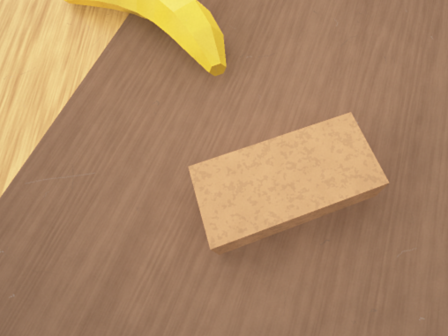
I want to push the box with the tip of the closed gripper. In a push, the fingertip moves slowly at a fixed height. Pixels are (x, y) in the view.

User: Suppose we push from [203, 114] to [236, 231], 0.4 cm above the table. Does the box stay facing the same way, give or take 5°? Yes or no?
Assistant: No
